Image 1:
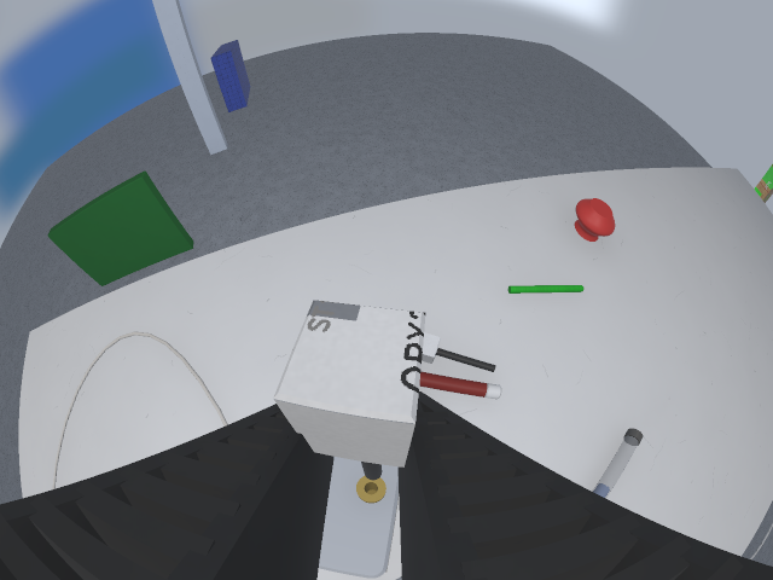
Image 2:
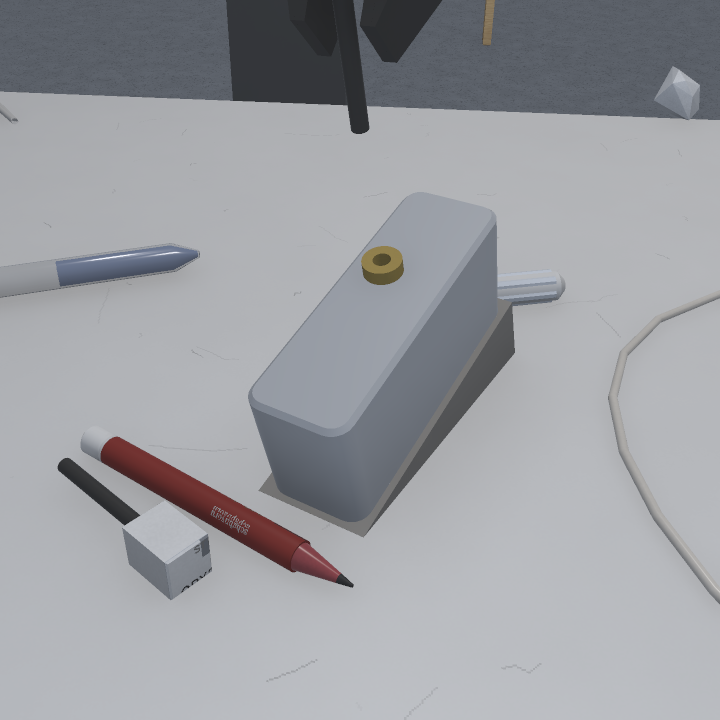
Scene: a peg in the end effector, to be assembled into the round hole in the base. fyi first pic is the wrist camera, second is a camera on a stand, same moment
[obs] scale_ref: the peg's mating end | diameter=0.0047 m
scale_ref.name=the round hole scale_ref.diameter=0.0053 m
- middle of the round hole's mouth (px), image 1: (371, 488)
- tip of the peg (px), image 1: (373, 471)
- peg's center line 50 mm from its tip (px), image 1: (360, 385)
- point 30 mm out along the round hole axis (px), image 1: (369, 476)
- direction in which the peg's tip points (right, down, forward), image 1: [-0.01, 0.73, 0.69]
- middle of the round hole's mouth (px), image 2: (381, 259)
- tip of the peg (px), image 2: (360, 128)
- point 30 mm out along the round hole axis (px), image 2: (369, 173)
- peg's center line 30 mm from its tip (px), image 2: (345, 17)
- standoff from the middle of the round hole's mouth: 42.9 mm
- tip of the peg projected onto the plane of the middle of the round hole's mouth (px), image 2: (378, 256)
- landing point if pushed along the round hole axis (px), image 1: (374, 490)
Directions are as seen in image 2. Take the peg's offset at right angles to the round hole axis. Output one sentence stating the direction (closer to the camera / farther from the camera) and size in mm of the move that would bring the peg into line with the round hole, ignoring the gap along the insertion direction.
Move it 1.4 mm closer to the camera.
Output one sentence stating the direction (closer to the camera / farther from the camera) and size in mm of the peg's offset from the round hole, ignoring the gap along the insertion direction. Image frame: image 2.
The peg is 1.4 mm farther from the camera.
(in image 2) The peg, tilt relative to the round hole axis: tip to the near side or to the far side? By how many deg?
far side, 2°
